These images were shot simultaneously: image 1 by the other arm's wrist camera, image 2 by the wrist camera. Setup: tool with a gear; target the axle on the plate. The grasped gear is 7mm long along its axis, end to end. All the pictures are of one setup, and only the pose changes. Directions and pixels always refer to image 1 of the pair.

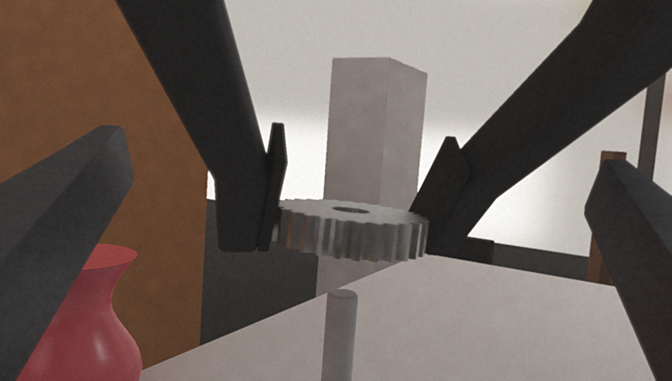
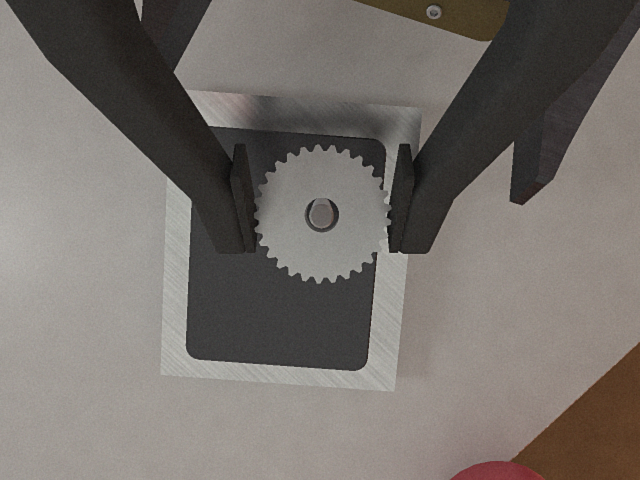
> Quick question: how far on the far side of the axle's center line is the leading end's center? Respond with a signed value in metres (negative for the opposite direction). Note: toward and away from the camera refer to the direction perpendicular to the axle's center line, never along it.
-0.0016
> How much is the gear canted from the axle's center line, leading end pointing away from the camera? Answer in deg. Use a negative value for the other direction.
0
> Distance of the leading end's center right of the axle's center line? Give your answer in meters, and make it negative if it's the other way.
+0.0001

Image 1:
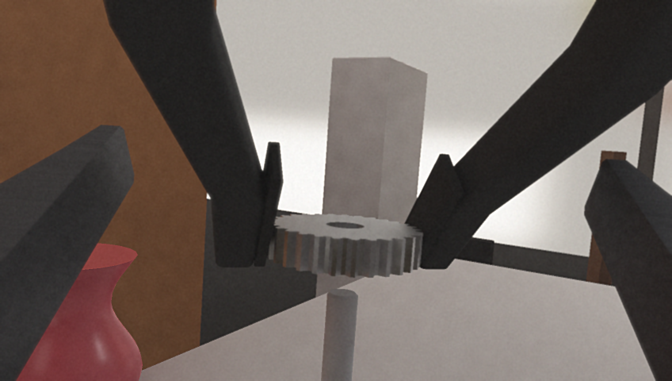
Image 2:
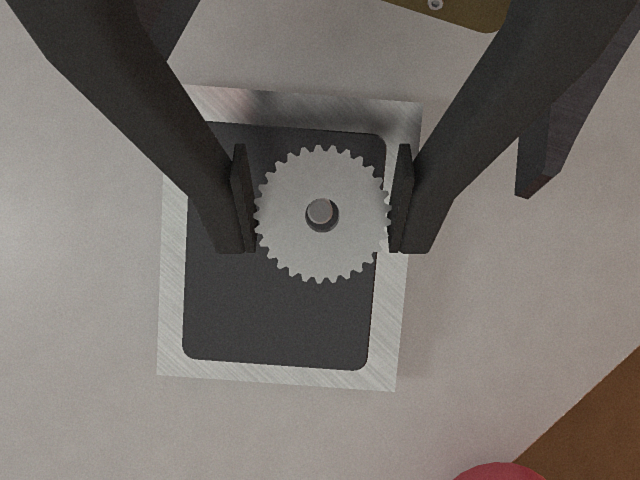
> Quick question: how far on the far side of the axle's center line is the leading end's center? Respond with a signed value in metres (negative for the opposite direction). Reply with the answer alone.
-0.0002
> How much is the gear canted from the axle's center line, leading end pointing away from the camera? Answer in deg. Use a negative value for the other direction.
0
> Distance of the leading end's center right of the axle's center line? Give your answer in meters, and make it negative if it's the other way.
-0.0006

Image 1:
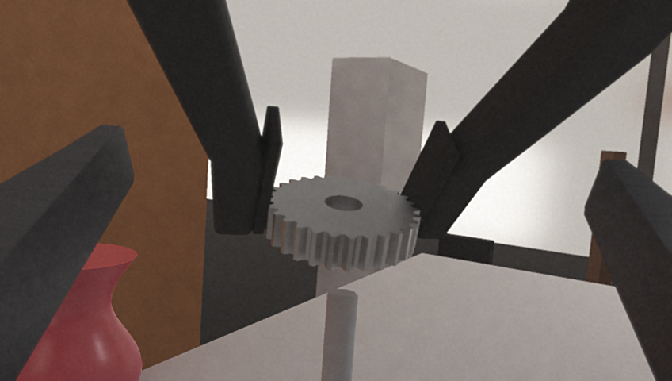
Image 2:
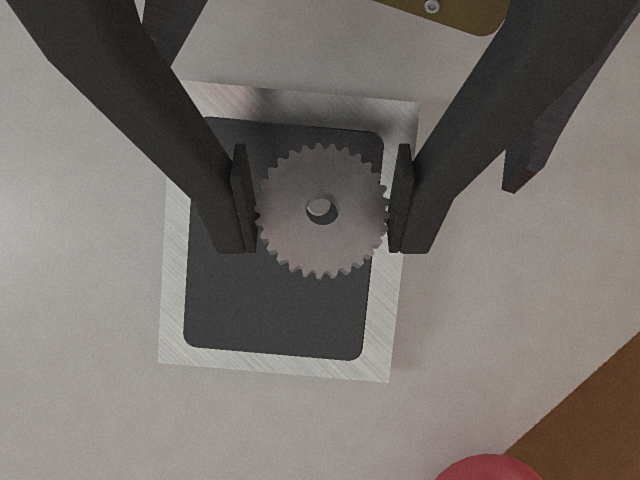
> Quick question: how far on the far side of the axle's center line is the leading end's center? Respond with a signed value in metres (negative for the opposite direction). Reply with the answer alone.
+0.0018
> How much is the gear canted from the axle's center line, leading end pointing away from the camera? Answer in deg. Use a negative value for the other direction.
+16
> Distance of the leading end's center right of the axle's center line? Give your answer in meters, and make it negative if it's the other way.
-0.0016

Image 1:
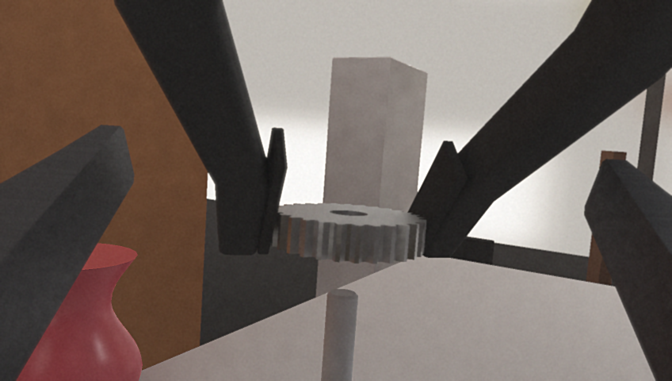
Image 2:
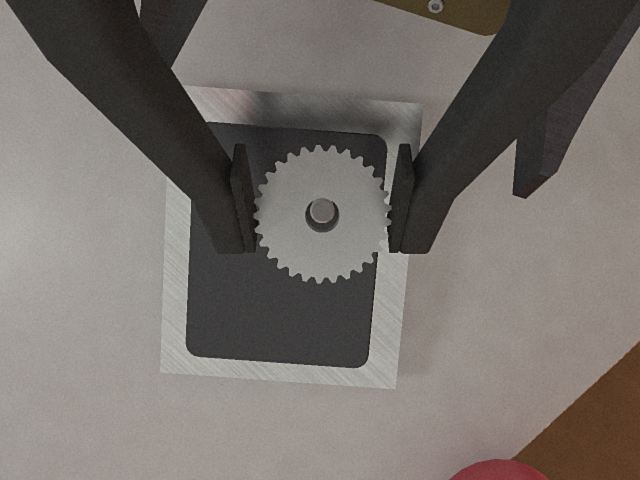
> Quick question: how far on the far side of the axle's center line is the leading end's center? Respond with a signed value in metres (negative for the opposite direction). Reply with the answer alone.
0.0000
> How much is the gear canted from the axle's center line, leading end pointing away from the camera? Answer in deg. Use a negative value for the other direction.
0
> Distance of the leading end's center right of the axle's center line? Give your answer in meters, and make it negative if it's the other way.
0.0000

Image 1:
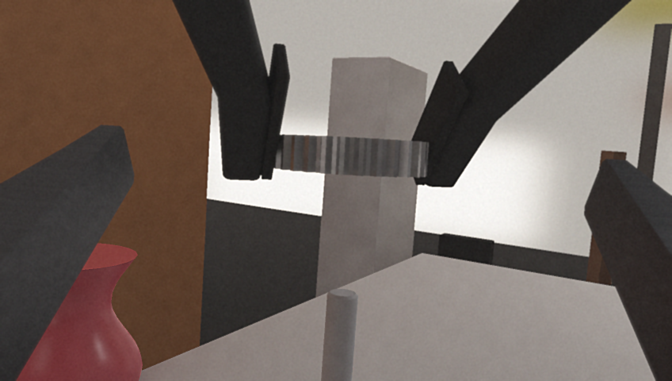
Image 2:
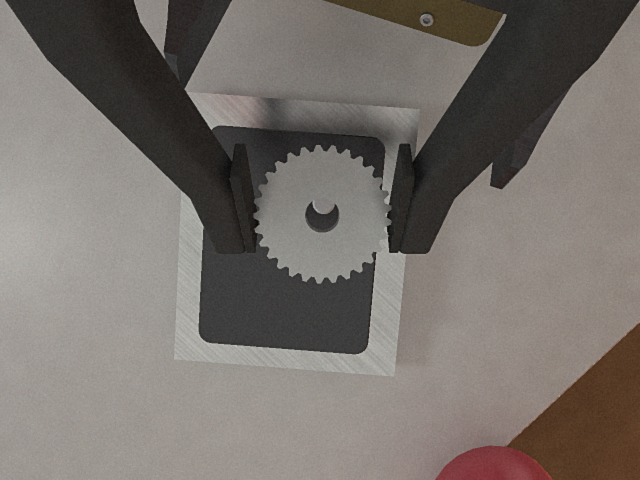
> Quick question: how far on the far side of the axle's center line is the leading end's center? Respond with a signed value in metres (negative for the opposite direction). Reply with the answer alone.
+0.0019
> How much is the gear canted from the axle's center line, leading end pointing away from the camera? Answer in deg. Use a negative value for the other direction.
-1
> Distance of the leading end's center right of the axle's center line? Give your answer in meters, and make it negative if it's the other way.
-0.0005

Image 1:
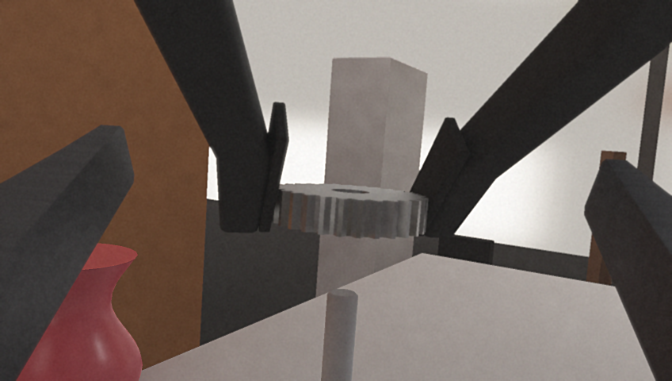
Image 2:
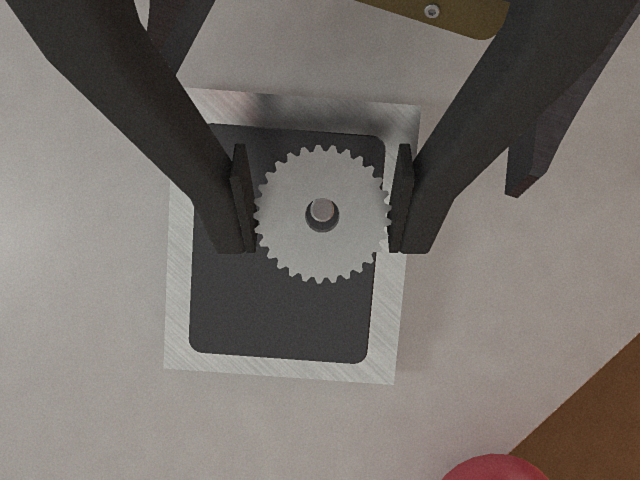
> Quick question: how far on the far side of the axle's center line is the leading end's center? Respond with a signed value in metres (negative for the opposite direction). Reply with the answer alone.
0.0000
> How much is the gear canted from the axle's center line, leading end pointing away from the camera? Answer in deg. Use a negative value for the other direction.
0
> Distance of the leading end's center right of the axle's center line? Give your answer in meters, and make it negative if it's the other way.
0.0000
